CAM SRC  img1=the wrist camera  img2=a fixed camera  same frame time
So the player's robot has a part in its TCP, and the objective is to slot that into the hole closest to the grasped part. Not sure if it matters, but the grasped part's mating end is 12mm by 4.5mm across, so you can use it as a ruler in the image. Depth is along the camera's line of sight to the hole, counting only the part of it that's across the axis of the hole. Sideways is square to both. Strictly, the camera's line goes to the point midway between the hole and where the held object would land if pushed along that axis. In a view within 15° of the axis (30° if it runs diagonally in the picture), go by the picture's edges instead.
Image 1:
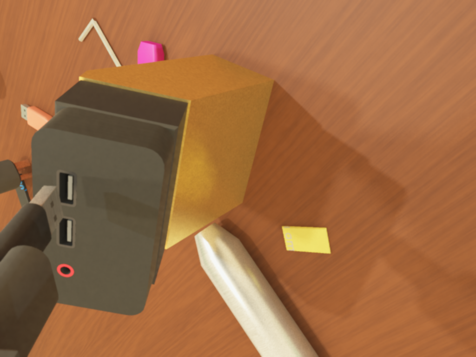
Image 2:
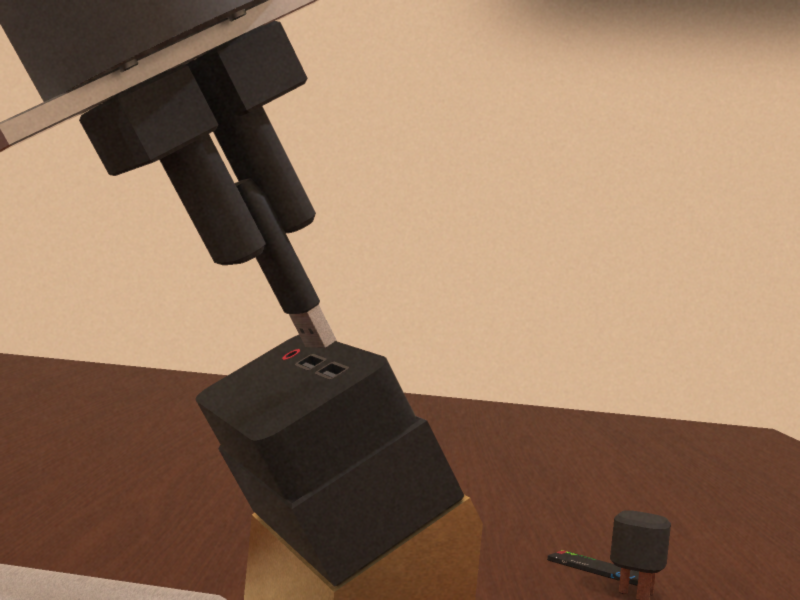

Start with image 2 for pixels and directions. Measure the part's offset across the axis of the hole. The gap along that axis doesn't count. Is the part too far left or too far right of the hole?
right

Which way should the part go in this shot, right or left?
It should go left.

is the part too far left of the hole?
no
